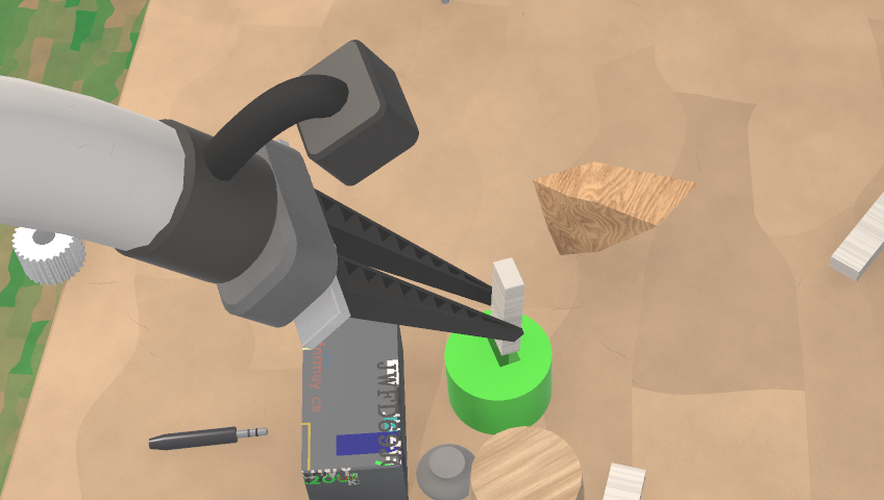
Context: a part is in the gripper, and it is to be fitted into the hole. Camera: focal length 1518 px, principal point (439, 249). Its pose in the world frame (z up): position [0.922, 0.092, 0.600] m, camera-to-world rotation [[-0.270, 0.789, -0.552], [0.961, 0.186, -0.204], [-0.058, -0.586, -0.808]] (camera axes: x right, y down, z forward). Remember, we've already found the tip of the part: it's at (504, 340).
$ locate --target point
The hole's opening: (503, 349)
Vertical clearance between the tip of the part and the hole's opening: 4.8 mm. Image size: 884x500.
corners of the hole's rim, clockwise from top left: (487, 337), (507, 331), (520, 360), (500, 367)
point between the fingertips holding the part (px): (510, 318)
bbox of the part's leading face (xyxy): [490, 324, 519, 356]
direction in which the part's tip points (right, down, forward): [0.00, 0.62, 0.78]
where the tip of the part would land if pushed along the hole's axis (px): (505, 346)
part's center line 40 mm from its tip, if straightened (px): (502, 288)

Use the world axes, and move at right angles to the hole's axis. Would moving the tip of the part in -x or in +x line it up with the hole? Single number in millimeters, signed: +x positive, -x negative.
1.6

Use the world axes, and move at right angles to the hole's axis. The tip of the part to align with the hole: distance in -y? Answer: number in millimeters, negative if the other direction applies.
0.2

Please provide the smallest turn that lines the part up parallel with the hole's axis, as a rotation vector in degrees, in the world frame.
[3, 4, 0]

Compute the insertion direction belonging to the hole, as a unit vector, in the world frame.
[0.00, 0.00, -1.00]

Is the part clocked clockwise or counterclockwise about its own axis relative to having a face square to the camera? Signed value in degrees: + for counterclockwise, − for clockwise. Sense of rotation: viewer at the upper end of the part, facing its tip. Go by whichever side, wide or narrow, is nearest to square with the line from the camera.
23

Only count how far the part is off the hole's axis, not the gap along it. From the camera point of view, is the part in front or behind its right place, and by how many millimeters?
Behind, 1.5 mm

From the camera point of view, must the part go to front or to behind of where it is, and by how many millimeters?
To front, 1.5 mm

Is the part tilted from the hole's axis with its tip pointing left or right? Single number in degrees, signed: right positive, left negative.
-3

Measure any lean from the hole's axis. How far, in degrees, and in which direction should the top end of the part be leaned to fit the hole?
3° to the left

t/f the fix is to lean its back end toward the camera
true
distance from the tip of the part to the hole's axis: 1.6 mm
